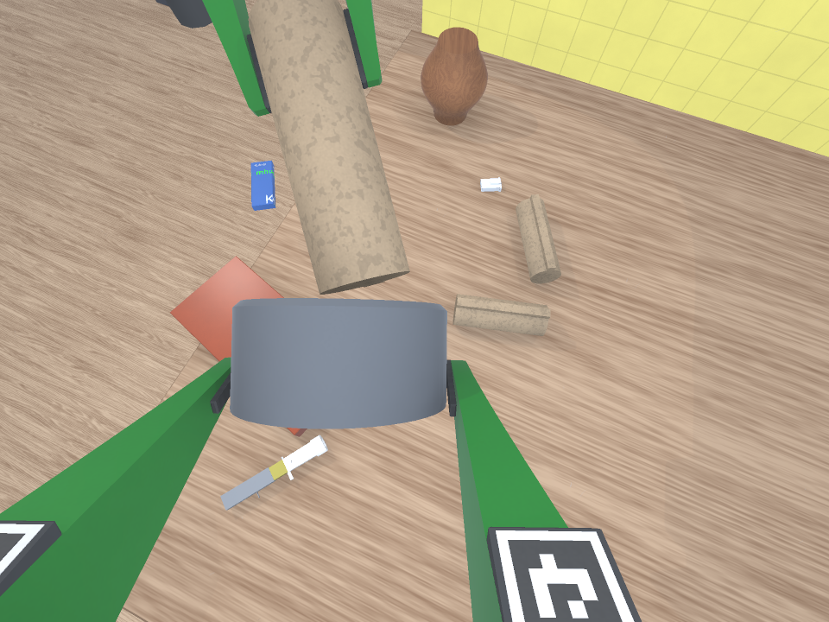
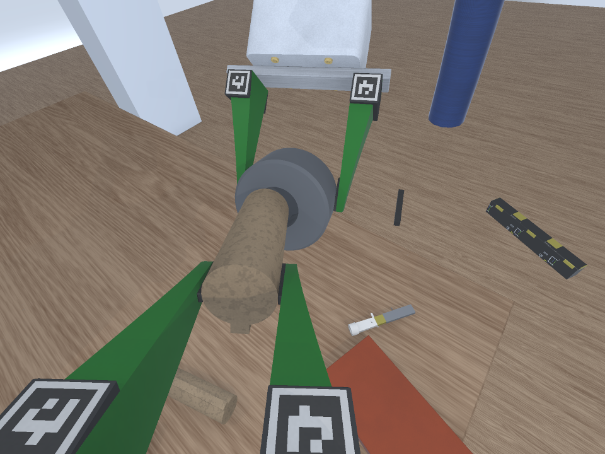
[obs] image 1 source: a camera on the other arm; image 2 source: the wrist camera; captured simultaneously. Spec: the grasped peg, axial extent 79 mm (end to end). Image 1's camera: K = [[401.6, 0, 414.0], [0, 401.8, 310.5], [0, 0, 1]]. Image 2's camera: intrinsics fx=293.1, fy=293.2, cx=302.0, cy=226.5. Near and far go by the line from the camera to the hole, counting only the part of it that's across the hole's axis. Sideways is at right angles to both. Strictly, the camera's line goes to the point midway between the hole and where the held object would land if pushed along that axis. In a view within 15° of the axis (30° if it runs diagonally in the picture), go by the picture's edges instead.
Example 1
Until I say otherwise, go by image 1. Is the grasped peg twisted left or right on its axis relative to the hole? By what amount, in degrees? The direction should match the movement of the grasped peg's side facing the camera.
left, 4 degrees

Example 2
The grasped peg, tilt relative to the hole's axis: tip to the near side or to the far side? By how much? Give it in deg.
far side, 1 degree

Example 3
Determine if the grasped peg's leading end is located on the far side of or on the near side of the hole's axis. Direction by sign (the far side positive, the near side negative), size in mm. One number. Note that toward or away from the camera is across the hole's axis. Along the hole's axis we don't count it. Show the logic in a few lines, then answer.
Image 1: tip at (365, 283), hole at (350, 304)
Image 2: tip at (265, 210), hole at (276, 208)
Let g be the gap along the axis, d the offset away from image 1's camera, and s the offset to the right in image 1
s ≈ 4.4 mm
In image 1 it looks 6.4 mm out along the axis: 1.0 g - 0.04 d = 6.4
In image 2 it looks -4.2 mm across the axis (right is positive): 0.7 d - 0.72 s = -4.2
Solving: g = 6.3 mm, d = -1.5 mm
Final answer: -1.5

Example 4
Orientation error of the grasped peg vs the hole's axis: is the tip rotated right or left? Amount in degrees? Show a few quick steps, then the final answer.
Tip at (365, 283)
50 mm back along its center line: (322, 119)
If it were straight, that would be at (368, 118)
The difference has a component of 45.3 px left
At about 3.39 px/mm, that's 45.3 / 3.39 = 13.4 mm
Its tail end leans asin(13.4 / 50) = 16° that way, so its tip points right
Final answer: right, 16 degrees

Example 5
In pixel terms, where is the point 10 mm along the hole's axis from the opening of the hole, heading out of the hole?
(351, 271)

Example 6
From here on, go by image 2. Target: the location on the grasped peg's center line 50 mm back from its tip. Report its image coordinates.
(252, 254)

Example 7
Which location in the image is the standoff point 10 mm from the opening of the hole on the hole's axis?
(270, 215)

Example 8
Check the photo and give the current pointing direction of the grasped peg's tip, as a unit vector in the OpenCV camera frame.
[0.01, -0.44, 0.90]

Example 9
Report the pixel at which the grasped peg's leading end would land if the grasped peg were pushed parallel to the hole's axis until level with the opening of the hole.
(269, 206)

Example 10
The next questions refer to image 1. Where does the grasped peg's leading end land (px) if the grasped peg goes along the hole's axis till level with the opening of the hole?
(365, 304)
